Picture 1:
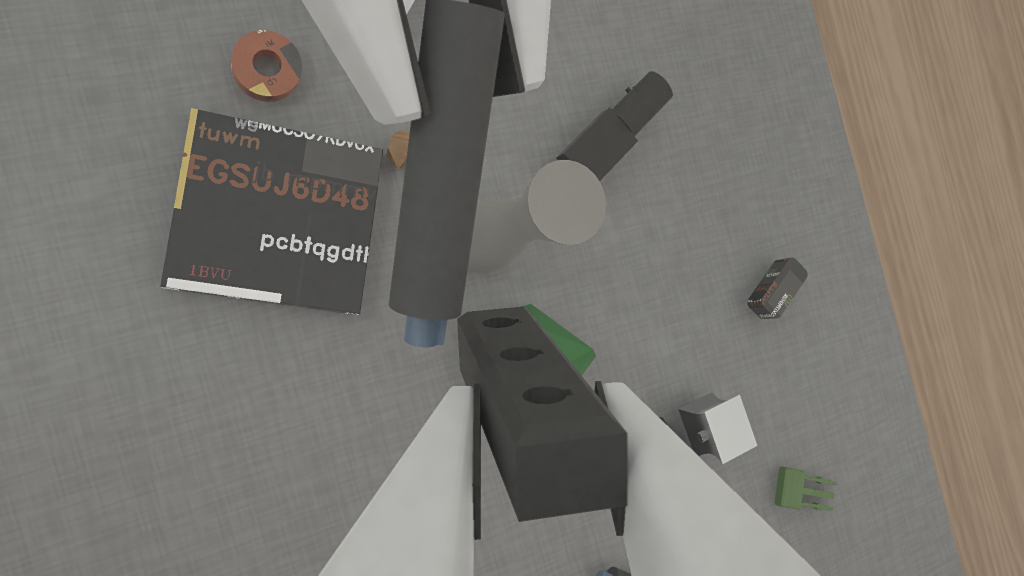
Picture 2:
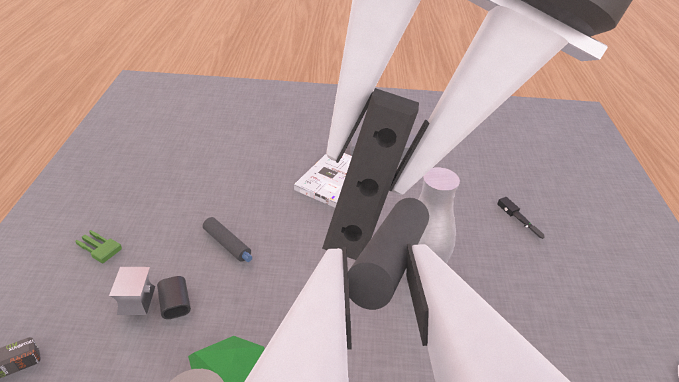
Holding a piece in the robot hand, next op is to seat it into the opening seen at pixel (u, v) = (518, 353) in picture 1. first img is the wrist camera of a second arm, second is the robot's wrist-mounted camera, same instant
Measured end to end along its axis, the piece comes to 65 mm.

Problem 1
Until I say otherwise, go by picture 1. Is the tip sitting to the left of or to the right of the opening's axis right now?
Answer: Left
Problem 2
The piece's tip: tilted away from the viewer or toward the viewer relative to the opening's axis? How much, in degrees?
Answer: Toward, 1°
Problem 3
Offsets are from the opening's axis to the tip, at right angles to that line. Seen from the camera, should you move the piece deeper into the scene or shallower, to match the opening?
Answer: Deeper
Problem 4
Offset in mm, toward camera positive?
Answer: 1.5 mm
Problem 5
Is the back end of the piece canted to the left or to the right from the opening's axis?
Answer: Right
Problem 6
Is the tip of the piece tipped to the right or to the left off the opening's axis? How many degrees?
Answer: Left, 11°
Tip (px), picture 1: [420, 341]
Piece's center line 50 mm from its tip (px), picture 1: [454, 89]
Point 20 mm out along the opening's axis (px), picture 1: [515, 260]
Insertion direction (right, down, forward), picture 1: [0.04, 0.96, 0.26]
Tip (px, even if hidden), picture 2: [414, 210]
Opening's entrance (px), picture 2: [368, 187]
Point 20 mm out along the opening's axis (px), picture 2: [363, 207]
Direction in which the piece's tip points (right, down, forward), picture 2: [0.33, -0.31, 0.89]
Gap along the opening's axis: 4.4 mm
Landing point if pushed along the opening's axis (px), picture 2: [414, 205]
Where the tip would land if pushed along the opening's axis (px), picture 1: [422, 362]
